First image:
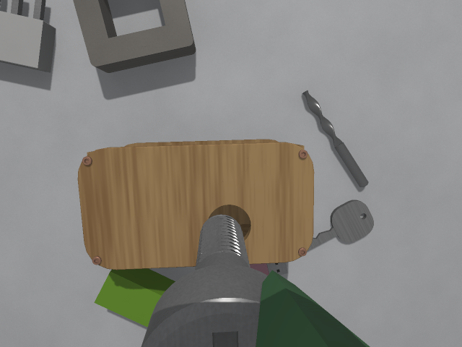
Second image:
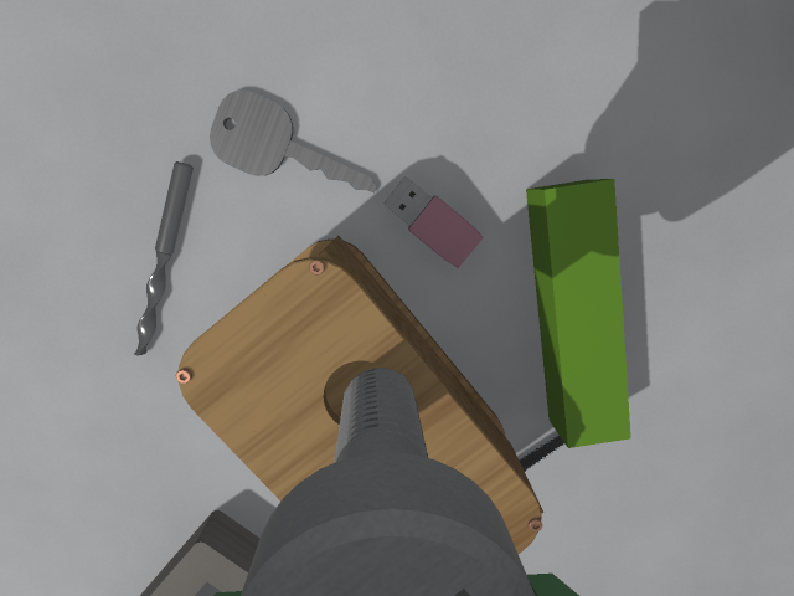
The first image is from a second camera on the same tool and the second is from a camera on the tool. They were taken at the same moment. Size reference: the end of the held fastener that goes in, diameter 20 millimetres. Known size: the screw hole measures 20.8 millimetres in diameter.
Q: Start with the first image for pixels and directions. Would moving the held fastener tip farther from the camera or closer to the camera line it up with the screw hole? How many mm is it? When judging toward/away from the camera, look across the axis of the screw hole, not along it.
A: closer, 3.2 mm
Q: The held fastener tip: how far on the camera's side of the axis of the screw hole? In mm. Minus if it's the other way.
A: -3.2
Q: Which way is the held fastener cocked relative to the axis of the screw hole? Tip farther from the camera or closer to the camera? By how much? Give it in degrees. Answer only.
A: closer, 2°
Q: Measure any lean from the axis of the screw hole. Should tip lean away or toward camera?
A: away
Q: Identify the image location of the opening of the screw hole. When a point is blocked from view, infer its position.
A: (229, 226)
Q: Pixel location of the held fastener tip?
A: (221, 233)
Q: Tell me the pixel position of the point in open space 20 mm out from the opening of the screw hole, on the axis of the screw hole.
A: (230, 241)
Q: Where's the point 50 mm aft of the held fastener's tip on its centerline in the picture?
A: (223, 294)
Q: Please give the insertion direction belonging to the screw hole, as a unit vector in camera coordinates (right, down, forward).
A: [-0.04, -0.14, 0.99]
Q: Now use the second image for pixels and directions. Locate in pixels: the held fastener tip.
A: (379, 400)
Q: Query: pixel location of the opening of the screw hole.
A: (361, 396)
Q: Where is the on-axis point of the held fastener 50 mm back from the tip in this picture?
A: (383, 504)
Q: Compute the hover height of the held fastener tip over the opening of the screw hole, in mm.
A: 0.5 mm
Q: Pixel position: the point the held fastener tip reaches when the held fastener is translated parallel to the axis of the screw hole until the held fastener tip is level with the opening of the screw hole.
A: (379, 399)
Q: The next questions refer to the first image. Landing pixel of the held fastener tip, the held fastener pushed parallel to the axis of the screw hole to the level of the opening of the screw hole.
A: (221, 233)
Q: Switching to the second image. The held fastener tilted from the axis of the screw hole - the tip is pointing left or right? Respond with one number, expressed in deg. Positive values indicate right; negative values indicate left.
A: -1
